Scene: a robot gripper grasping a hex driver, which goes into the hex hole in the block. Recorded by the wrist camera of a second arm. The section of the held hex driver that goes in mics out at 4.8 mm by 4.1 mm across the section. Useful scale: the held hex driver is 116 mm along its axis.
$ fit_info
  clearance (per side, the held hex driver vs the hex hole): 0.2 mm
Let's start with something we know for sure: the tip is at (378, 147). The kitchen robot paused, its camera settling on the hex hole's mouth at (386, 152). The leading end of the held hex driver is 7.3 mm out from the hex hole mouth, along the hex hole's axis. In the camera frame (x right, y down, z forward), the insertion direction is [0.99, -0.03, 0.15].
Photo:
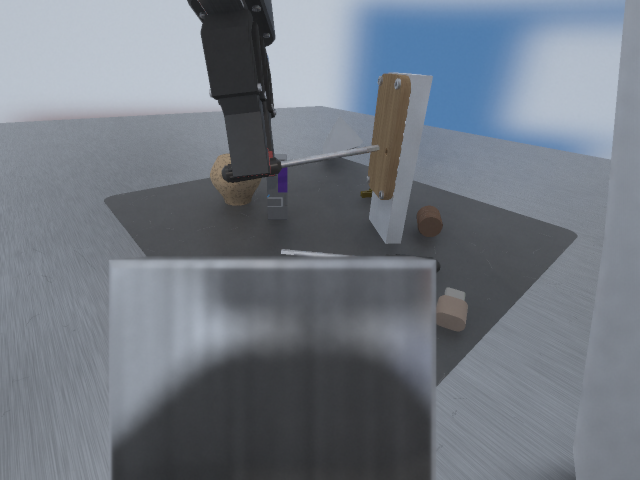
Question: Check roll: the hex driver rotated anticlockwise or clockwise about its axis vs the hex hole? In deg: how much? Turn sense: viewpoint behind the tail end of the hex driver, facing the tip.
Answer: Can't tell exactly from this view: somewhere between 27 degrees clockwise and 43 degrees anticlockwise. I'd look again from closer, or from another side.
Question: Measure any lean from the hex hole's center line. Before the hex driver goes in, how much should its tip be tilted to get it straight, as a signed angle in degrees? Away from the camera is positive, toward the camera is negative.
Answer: -3°
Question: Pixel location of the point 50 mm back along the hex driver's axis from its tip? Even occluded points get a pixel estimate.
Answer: (314, 159)
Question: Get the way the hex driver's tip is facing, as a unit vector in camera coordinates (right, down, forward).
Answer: [0.97, -0.21, 0.15]
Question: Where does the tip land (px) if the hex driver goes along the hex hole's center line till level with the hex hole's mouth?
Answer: (387, 147)
